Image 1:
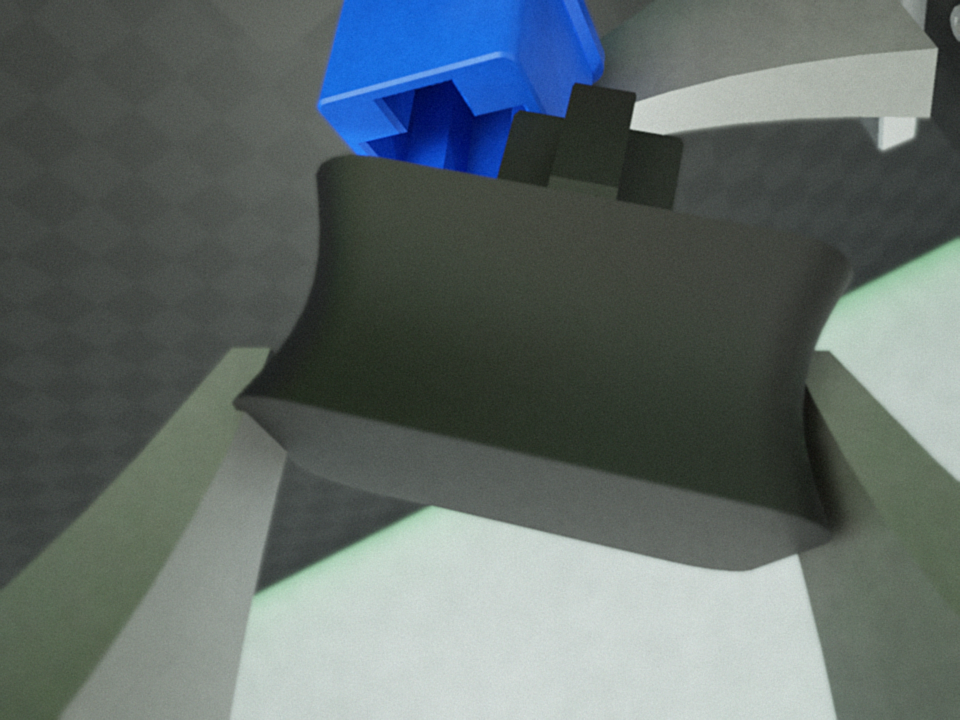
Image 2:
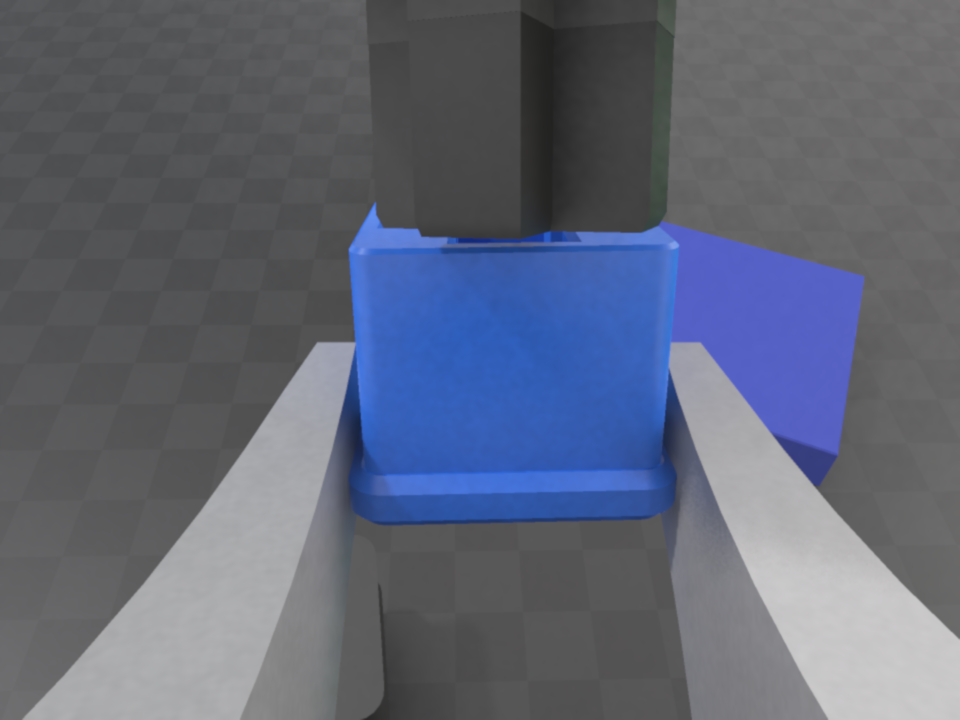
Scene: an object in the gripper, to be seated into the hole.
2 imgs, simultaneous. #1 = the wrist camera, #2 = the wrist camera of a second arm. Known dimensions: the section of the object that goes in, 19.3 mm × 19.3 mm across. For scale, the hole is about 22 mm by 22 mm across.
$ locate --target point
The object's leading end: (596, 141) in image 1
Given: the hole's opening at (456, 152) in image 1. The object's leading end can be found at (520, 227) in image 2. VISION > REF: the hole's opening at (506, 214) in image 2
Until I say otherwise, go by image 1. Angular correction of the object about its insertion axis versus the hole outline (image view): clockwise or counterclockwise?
counterclockwise

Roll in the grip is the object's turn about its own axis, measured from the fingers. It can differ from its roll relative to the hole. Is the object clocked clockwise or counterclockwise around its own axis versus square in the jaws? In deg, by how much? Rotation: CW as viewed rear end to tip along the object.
counterclockwise, 1°
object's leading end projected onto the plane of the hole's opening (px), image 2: (519, 264)
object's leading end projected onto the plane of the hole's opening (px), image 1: (597, 122)

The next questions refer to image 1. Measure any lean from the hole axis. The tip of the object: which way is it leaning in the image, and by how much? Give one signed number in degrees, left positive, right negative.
-7°

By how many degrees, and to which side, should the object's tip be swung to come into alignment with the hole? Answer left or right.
7 degrees, left
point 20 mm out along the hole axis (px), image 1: (435, 288)
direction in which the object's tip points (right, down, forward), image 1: [0.23, -0.91, 0.35]
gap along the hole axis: 3 mm

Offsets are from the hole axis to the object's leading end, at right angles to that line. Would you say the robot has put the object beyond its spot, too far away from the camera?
No

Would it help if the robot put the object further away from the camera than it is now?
Yes

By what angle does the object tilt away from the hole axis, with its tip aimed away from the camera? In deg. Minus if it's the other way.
-3

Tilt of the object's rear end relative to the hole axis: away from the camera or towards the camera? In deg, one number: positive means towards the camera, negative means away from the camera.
-3
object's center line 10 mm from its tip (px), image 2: (519, 77)
